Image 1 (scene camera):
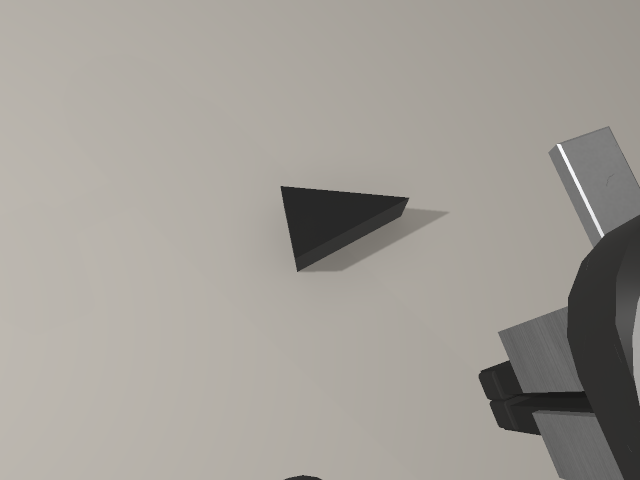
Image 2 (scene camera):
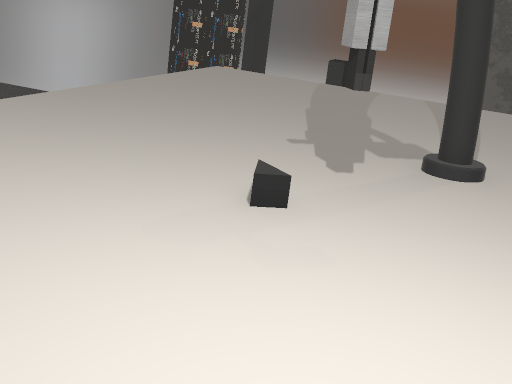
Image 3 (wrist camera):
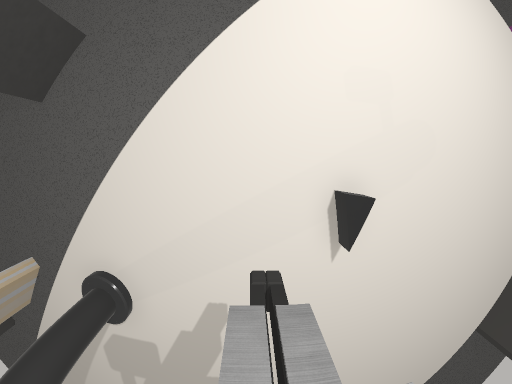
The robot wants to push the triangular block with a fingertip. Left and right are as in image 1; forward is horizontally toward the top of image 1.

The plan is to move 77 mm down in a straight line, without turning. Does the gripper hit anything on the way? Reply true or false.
false
